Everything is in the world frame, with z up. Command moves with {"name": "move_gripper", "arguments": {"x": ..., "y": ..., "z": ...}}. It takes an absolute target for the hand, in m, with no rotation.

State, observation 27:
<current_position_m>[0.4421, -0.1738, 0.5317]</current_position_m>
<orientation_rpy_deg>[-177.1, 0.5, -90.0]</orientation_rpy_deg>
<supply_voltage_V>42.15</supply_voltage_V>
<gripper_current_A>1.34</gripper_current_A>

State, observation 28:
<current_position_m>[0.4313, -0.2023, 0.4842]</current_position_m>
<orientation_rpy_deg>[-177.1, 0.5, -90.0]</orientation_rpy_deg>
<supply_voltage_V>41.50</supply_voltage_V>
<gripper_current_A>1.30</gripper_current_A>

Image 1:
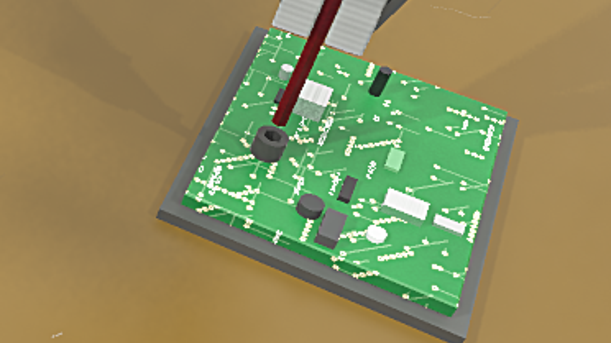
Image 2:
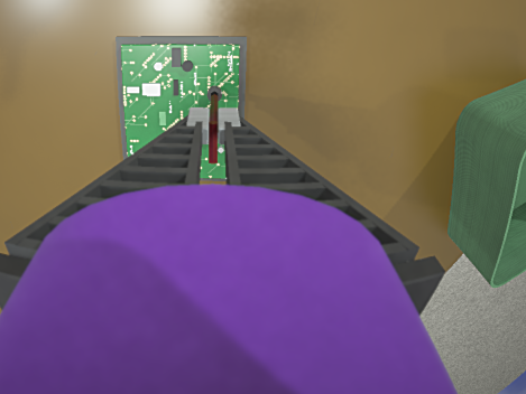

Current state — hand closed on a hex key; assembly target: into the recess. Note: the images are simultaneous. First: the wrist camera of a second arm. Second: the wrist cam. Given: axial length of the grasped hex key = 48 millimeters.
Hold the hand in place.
{"name": "move_gripper", "arguments": {"x": 0.4313, "y": -0.2023, "z": 0.4842}}
